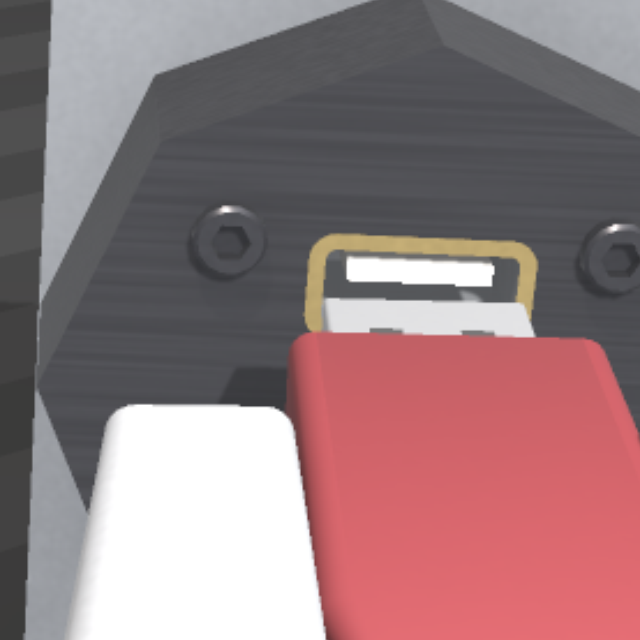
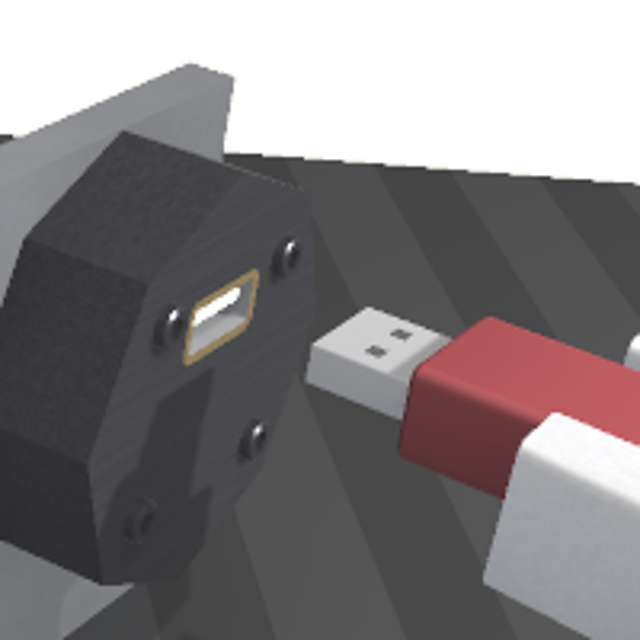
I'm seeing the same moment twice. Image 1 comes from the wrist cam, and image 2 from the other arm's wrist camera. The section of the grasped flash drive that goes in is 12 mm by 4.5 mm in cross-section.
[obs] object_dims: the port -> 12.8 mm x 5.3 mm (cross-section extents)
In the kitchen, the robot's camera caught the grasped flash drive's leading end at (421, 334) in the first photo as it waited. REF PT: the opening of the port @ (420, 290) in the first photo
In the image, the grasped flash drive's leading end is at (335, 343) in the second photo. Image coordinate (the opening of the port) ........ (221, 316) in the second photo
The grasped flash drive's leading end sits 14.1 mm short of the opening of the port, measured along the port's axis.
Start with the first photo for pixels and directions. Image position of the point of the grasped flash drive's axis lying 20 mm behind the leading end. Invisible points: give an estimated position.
(457, 480)
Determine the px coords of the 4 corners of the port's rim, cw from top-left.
(326, 249), (521, 257), (512, 332), (320, 323)
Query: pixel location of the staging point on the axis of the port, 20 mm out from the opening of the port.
(463, 417)
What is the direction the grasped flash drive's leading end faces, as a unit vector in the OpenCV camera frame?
[0.03, -0.37, 0.93]
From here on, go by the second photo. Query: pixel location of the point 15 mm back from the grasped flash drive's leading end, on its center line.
(468, 395)
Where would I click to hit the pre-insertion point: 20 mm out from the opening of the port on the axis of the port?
(391, 380)
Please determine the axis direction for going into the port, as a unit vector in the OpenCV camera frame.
[-0.81, -0.32, 0.49]
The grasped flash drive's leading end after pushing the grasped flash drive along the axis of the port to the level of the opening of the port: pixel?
(216, 299)
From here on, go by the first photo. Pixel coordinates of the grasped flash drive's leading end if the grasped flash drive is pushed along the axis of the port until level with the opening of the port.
(394, 250)
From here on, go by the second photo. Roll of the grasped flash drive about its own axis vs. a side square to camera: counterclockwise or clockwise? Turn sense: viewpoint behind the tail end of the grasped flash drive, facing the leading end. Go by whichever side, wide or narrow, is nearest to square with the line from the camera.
counterclockwise
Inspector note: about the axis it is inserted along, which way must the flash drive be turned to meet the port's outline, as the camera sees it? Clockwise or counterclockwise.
clockwise
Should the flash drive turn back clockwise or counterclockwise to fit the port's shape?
clockwise
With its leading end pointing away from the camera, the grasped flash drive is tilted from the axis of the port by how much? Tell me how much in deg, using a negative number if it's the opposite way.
+2
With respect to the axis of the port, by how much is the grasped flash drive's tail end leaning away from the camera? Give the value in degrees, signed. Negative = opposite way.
-2
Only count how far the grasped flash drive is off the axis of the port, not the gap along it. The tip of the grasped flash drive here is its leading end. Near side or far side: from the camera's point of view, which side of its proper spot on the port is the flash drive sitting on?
Near side
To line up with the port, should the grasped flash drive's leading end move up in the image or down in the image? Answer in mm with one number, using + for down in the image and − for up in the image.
+2
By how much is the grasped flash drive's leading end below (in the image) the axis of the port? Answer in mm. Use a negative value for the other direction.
-2
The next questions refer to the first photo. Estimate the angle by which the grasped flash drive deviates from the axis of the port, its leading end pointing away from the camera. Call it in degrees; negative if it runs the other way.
+1
